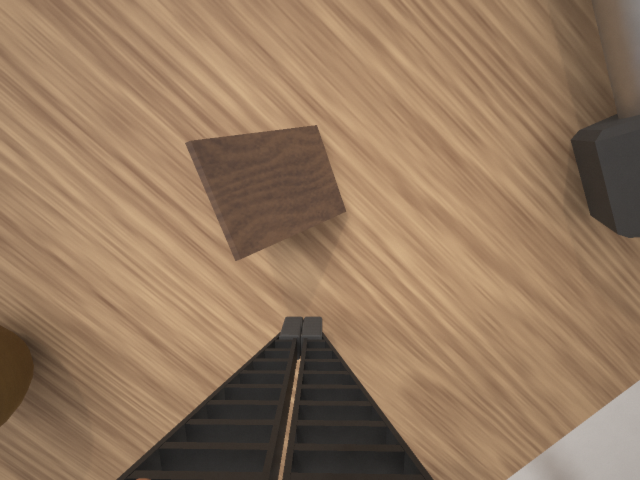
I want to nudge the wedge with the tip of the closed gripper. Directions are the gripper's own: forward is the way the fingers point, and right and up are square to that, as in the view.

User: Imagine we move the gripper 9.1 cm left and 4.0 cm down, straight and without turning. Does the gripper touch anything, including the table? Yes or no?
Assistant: No
